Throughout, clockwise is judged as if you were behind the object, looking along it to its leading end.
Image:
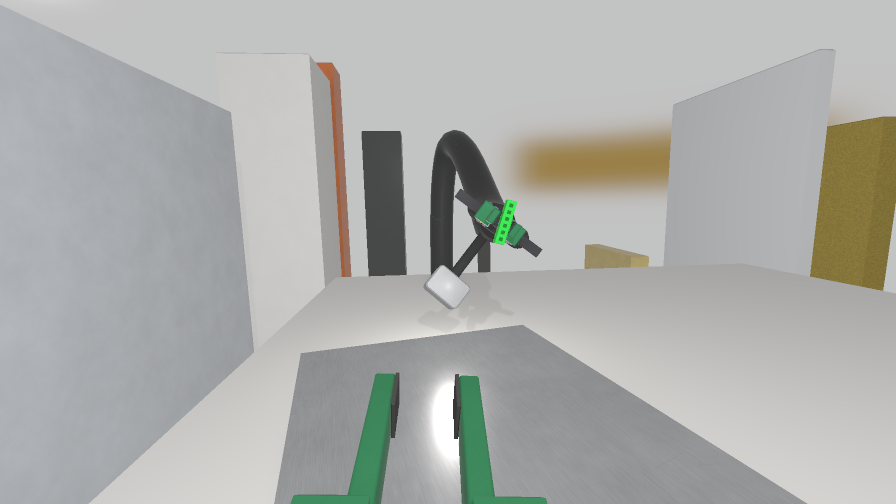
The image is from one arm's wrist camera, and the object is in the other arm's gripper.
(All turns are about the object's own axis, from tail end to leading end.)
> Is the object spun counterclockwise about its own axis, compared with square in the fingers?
No

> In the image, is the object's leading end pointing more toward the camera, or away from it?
Toward
